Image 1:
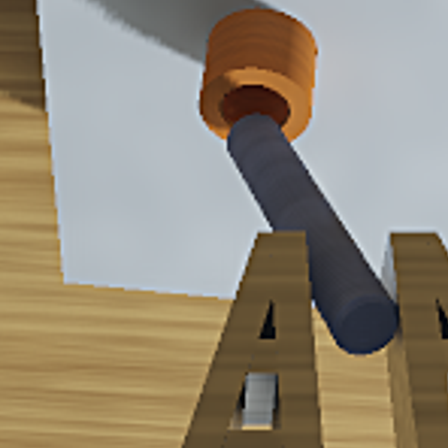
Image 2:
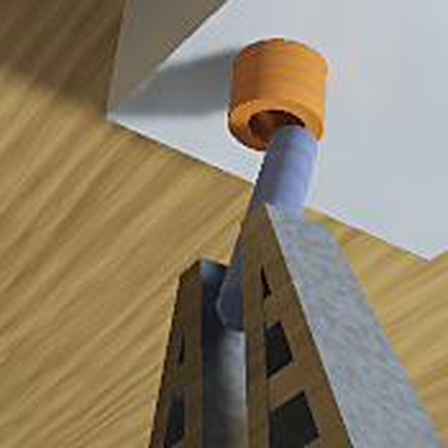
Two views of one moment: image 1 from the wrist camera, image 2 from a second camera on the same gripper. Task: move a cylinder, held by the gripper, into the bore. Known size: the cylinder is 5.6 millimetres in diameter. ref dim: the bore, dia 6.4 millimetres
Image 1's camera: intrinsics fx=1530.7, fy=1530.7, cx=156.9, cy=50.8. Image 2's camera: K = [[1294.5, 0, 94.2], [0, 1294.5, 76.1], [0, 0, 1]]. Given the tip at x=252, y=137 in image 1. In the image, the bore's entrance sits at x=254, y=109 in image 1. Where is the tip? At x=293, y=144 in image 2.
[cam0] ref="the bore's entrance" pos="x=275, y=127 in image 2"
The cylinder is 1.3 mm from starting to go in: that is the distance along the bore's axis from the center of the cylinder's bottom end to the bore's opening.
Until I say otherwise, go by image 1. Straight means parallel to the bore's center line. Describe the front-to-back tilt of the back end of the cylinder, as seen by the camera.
Leaning toward the camera
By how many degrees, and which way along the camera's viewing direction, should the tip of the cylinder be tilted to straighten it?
22° toward the camera
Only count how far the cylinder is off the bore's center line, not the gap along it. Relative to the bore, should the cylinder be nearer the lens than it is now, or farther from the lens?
Nearer
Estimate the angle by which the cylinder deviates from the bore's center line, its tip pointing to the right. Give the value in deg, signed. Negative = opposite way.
-18
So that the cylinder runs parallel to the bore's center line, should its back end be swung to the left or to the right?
left
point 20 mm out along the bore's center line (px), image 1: x=235, y=269
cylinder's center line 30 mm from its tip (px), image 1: x=350, y=298
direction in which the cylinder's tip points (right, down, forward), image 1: [-0.21, -0.39, 0.90]
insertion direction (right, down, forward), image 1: [0.13, -0.68, 0.72]
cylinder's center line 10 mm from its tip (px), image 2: x=281, y=186
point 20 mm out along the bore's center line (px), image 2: x=262, y=278
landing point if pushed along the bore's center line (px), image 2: x=294, y=135
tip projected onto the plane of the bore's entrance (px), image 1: x=253, y=128
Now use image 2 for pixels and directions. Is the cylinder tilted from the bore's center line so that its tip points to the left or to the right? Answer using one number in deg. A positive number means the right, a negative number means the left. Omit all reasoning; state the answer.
6
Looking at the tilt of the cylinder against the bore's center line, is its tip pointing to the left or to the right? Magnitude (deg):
right, 6°
